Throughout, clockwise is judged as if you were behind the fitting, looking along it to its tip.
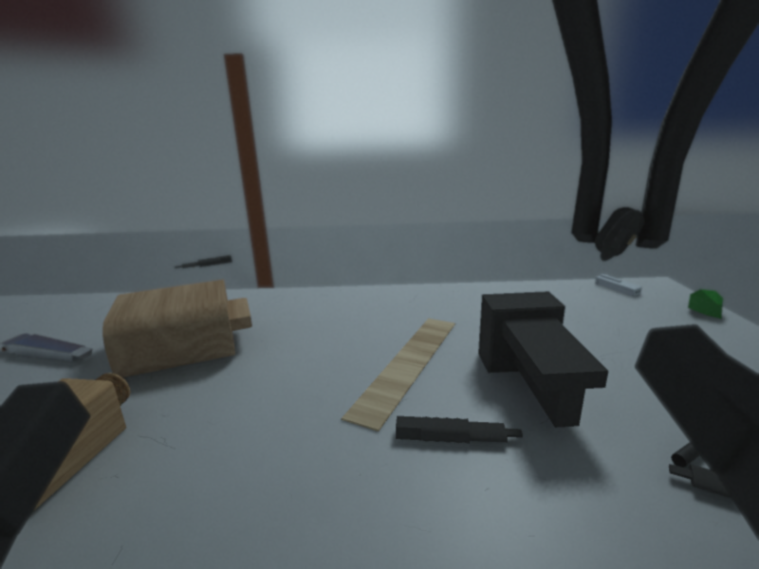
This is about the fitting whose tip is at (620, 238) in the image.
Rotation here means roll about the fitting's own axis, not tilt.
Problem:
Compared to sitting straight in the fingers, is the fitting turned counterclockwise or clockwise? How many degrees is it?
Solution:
24.5° counterclockwise

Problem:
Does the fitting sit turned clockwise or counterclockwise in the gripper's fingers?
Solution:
Counterclockwise
